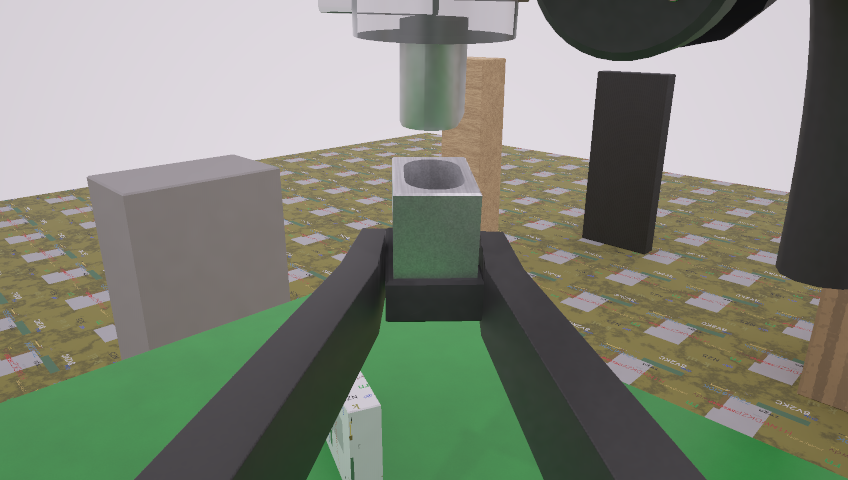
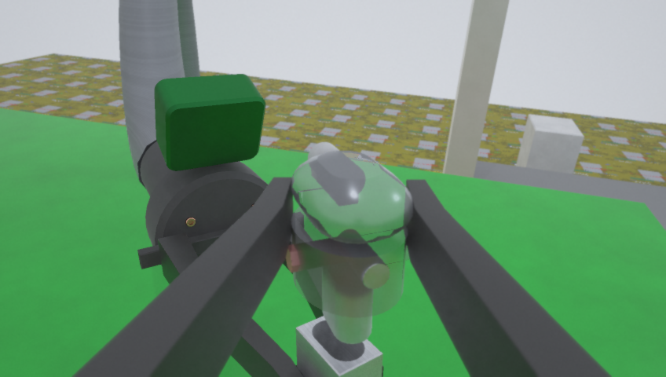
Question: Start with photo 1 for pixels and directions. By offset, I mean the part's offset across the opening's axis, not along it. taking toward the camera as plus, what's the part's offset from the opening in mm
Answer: -4.3 mm

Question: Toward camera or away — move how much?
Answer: 4.3 mm toward the camera.
